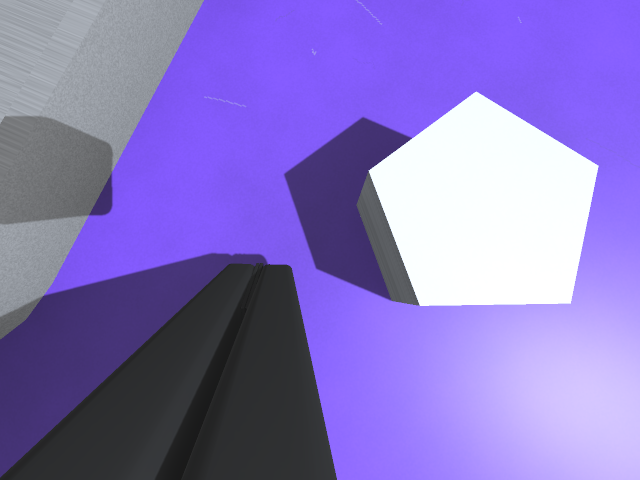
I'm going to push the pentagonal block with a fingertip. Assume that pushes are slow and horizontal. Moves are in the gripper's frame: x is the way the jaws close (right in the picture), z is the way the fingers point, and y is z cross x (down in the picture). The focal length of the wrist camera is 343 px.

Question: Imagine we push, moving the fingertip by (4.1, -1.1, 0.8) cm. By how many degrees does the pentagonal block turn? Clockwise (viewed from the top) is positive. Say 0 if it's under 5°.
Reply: 0
